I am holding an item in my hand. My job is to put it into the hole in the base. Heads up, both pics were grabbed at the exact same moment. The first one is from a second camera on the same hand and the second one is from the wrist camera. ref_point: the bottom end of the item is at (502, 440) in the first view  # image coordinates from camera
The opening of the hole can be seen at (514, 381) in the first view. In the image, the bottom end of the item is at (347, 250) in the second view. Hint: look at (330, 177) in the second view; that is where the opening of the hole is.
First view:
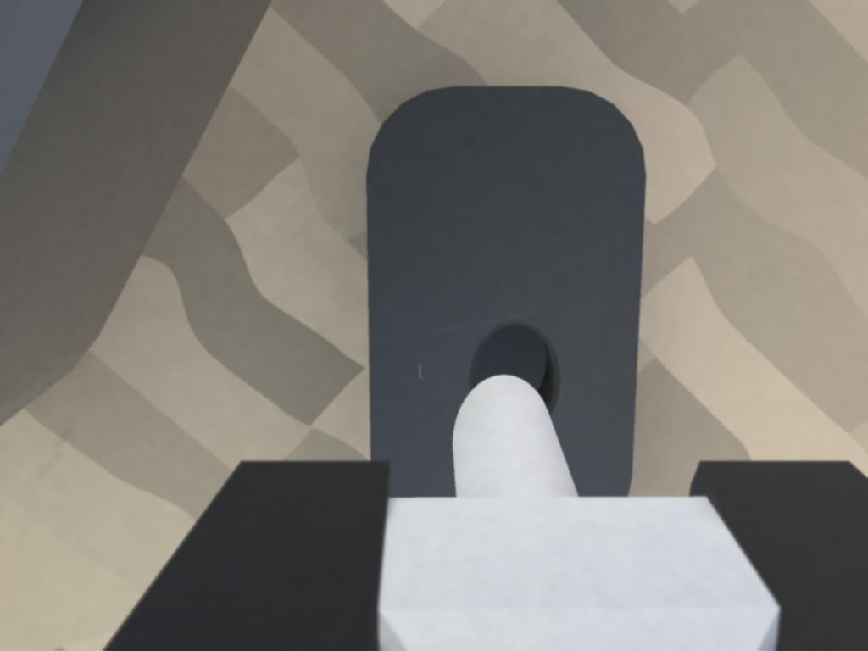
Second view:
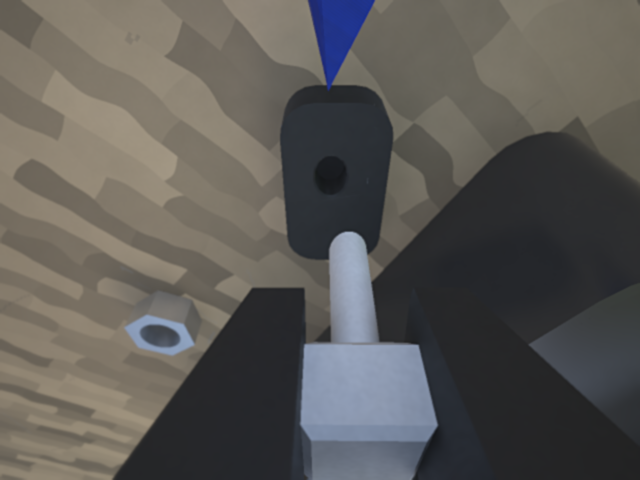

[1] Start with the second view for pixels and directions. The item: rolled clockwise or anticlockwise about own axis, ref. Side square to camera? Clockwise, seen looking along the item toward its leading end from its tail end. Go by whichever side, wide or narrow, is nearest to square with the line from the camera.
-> clockwise
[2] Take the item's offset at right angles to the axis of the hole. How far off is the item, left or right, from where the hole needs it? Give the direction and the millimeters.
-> 2.3 mm right
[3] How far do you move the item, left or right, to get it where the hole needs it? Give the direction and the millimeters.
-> 2.3 mm left
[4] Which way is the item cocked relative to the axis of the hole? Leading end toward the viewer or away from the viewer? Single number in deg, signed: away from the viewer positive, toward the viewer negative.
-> 1.0
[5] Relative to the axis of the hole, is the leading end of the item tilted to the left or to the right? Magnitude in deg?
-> right, 0.4 degrees
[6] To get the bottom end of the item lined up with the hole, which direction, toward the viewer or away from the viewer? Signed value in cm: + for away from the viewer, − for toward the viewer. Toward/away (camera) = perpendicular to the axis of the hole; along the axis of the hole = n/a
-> -0.24
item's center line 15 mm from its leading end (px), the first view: (524, 545)
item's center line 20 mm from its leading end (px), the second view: (355, 349)
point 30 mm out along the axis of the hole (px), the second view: (335, 277)
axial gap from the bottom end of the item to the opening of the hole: 2.12 cm
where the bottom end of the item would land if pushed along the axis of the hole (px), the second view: (341, 186)
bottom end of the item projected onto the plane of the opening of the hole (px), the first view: (485, 356)
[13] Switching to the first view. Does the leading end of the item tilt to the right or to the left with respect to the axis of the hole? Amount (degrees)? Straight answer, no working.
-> left, 0.2 degrees
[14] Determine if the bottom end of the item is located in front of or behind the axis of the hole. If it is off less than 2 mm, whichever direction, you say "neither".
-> in front
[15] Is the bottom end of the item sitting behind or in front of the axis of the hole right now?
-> in front
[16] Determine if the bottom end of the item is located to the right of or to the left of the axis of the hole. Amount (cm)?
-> left, 0.19 cm
